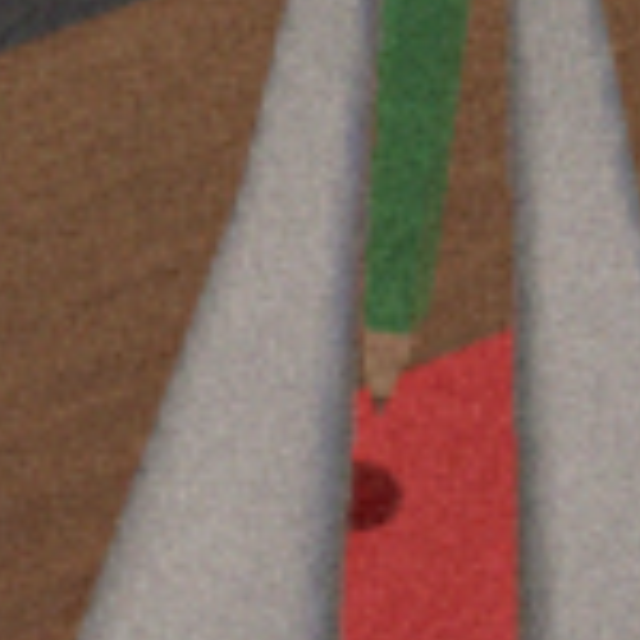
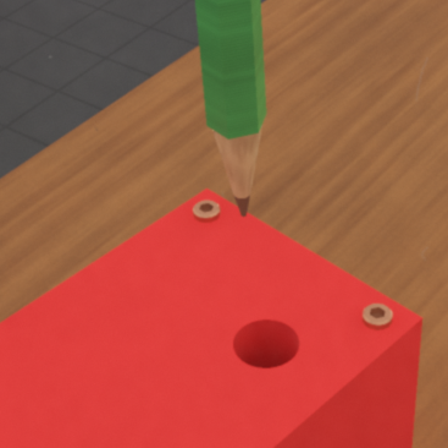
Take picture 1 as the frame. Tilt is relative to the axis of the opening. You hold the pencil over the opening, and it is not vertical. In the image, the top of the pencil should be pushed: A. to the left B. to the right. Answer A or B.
A
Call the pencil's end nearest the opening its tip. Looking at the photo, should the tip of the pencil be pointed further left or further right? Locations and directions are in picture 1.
It should be pointed further right.
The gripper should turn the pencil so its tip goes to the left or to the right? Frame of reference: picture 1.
So the tip goes to the right.
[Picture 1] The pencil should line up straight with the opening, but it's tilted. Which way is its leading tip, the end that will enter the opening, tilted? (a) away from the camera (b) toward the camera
b
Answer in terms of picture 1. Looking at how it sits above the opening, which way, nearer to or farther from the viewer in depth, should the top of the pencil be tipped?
Toward the viewer
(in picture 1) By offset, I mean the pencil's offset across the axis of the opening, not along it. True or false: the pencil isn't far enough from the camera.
True
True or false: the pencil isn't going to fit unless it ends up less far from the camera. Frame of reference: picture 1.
False
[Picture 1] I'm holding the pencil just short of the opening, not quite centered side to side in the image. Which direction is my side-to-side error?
Rightward.
